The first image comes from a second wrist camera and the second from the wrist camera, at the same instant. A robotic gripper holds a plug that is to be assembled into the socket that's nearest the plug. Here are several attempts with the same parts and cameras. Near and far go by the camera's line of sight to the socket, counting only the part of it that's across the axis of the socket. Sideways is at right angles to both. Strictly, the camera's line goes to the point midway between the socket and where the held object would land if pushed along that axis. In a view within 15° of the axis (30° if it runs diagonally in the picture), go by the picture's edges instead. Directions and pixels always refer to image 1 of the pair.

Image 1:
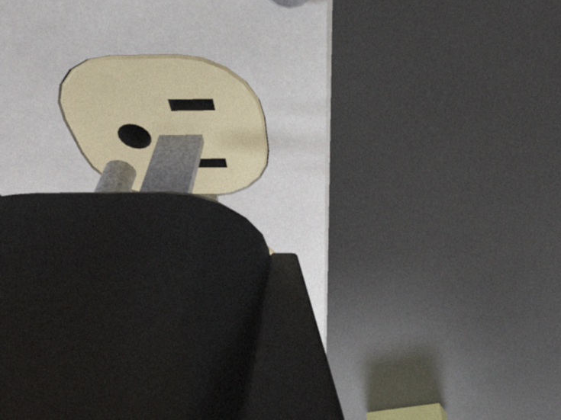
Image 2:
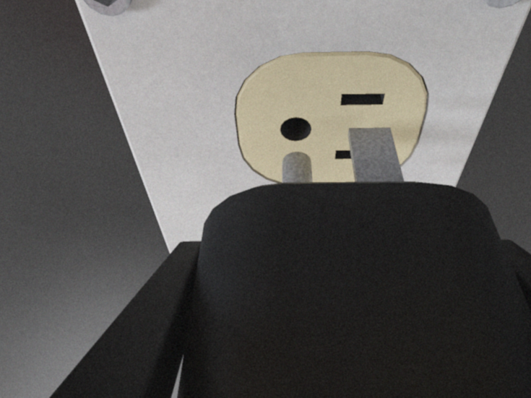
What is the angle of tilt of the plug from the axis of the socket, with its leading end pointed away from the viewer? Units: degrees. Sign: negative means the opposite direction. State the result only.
0

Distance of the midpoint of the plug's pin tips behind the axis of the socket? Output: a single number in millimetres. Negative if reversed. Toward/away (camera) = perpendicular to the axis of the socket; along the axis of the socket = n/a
0.0

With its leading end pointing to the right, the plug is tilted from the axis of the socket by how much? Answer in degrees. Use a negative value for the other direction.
0

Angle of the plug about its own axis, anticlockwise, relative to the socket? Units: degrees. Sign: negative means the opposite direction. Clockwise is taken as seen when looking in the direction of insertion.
0

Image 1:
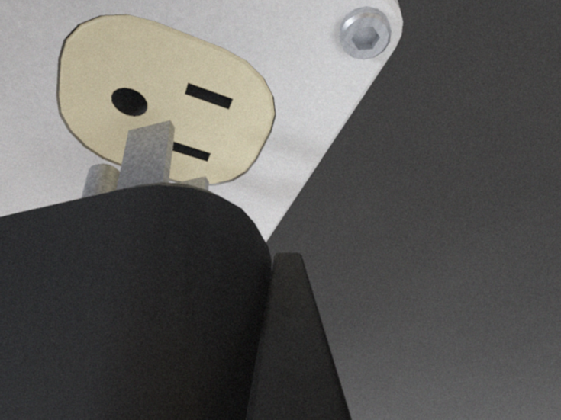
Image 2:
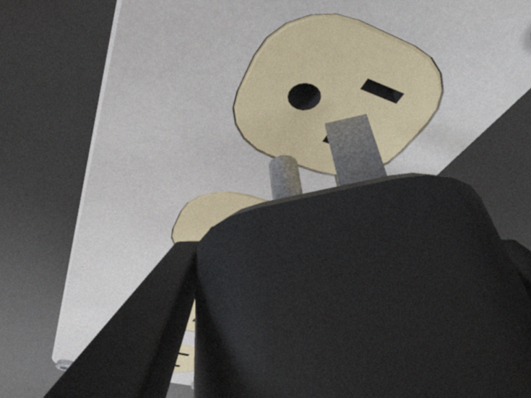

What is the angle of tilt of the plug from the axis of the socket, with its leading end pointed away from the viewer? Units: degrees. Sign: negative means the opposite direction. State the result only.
0

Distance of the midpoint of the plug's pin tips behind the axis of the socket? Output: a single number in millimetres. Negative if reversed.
4.3

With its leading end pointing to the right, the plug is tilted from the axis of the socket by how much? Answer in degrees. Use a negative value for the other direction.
-7

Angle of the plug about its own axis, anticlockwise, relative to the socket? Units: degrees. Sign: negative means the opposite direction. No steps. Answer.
37

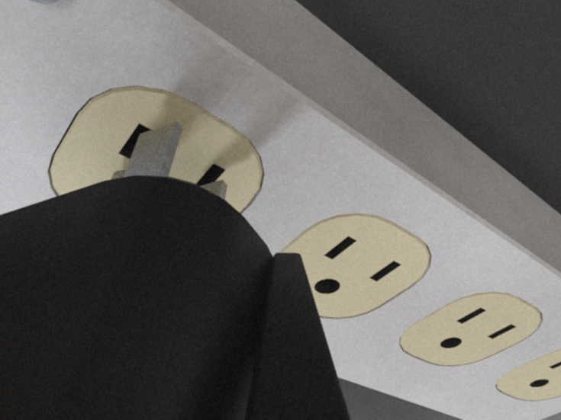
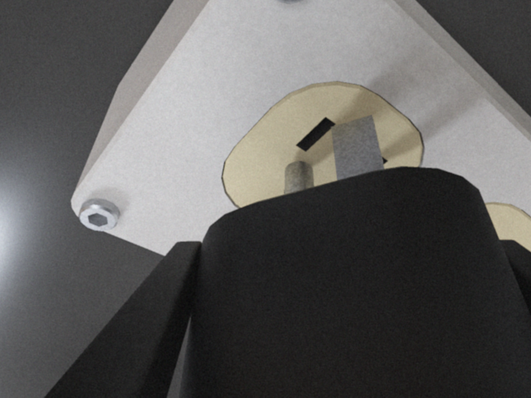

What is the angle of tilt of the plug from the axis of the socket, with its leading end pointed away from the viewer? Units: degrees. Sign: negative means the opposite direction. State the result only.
-6

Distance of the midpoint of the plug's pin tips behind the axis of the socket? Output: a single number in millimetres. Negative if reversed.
-4.1

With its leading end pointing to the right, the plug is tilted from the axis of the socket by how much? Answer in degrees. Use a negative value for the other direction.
2

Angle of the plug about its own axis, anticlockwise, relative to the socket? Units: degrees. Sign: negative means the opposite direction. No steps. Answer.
-28

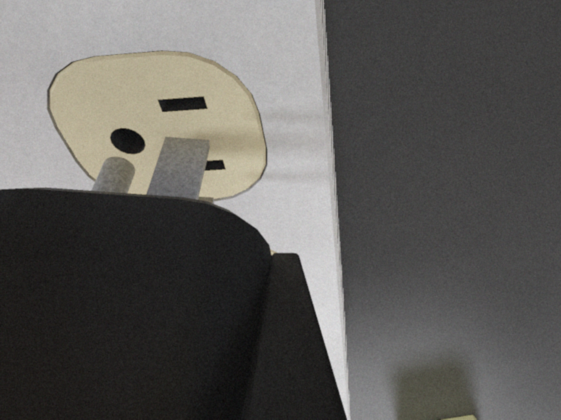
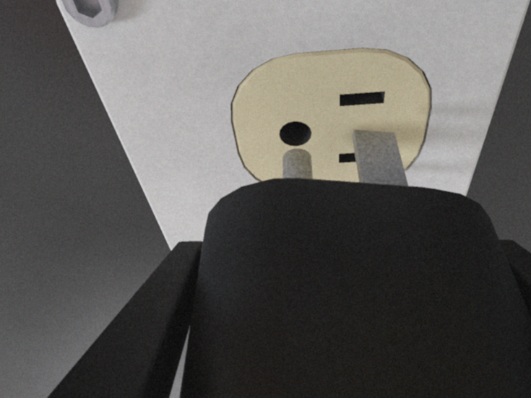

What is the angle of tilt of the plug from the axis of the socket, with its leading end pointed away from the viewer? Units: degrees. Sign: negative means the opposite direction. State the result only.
-1

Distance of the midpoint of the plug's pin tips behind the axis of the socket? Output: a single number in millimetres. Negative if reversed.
1.4

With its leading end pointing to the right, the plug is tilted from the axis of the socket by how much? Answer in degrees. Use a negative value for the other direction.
-1

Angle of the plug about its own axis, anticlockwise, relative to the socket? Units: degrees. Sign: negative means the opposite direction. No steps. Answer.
-11

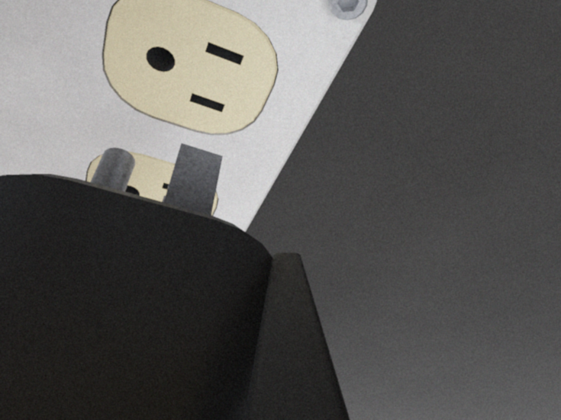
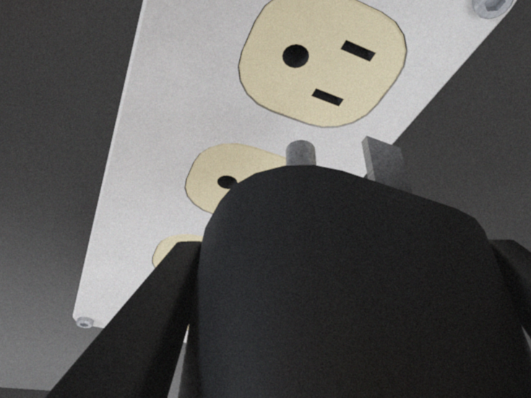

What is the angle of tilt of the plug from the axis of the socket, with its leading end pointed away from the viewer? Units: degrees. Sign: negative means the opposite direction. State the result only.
0

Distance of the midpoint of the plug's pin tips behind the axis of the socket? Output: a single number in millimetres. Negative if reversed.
-0.4

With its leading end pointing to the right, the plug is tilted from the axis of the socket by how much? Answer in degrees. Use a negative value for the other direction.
0

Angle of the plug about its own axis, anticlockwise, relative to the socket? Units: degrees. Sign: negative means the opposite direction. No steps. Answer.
0

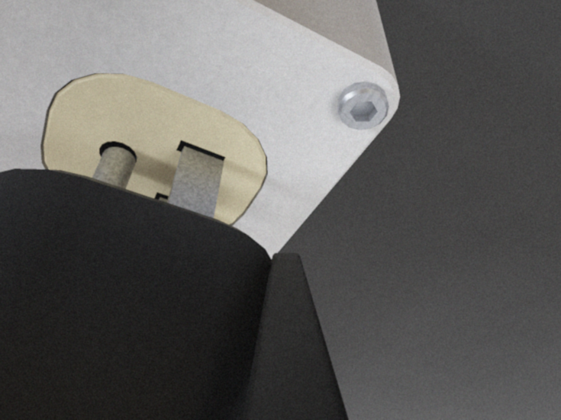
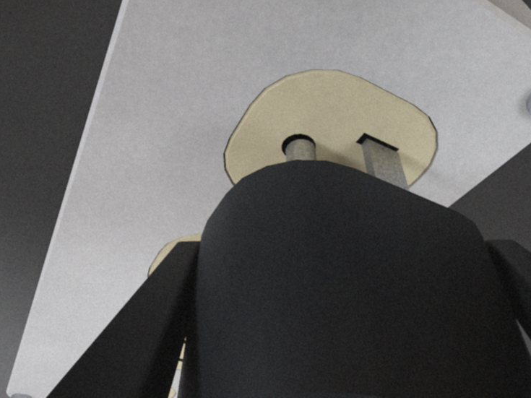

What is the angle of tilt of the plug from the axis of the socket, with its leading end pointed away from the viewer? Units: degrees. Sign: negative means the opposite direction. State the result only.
0

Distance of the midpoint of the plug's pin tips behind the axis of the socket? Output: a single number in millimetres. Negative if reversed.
0.0

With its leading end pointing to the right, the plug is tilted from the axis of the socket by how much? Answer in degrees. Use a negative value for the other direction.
0

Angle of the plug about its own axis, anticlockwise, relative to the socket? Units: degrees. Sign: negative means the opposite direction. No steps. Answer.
0
